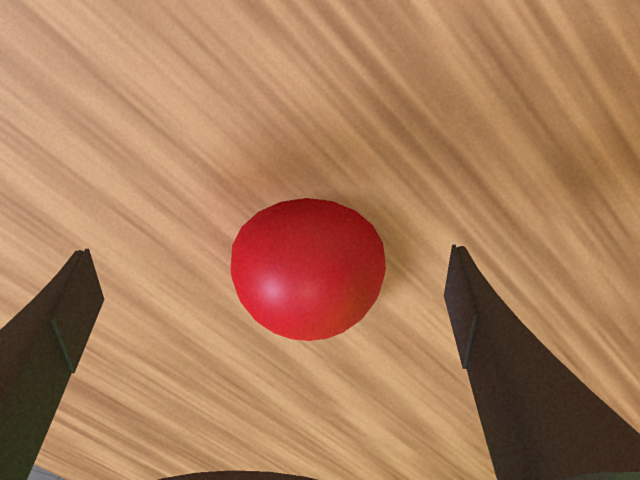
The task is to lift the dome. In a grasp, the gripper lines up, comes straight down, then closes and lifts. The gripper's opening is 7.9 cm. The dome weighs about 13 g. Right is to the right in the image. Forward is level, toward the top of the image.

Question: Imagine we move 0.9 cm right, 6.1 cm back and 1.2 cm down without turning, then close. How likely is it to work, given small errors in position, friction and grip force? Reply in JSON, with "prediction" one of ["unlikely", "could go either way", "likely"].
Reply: {"prediction": "unlikely"}
